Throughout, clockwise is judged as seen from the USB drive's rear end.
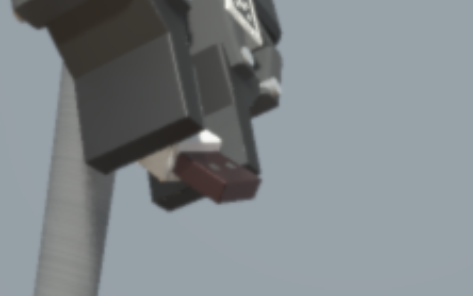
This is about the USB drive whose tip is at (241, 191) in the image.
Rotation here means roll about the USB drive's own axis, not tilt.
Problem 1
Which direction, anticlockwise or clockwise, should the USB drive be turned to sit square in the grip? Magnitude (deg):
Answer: Anticlockwise, 22°
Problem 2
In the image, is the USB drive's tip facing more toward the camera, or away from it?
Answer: Toward
